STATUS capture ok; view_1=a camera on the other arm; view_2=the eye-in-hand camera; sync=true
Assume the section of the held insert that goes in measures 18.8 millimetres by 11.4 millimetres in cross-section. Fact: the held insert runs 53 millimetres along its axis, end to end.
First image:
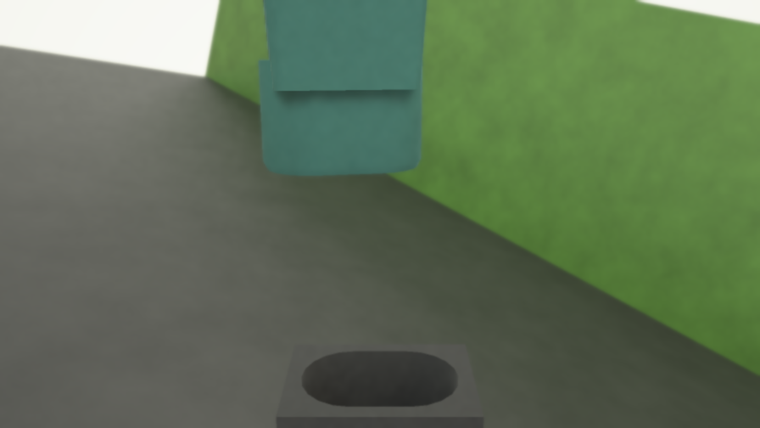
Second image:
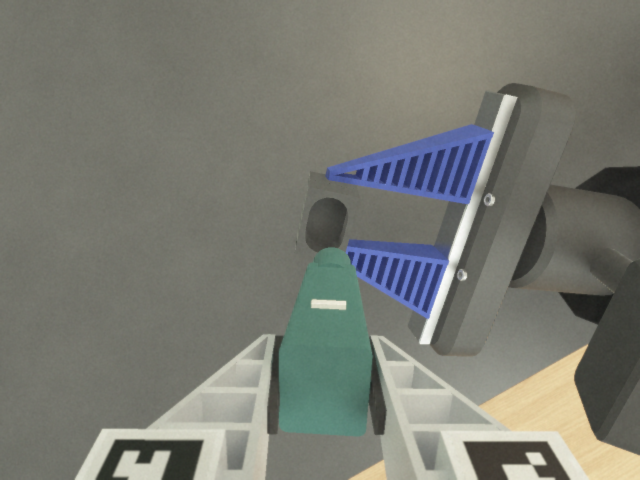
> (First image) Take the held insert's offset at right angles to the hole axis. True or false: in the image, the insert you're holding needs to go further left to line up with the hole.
False

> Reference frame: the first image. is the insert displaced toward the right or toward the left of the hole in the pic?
toward the left

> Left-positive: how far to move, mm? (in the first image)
-4.5 mm

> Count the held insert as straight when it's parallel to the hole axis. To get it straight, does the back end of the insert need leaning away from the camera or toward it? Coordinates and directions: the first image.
Toward the camera

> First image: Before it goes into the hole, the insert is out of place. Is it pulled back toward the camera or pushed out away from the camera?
Pulled back
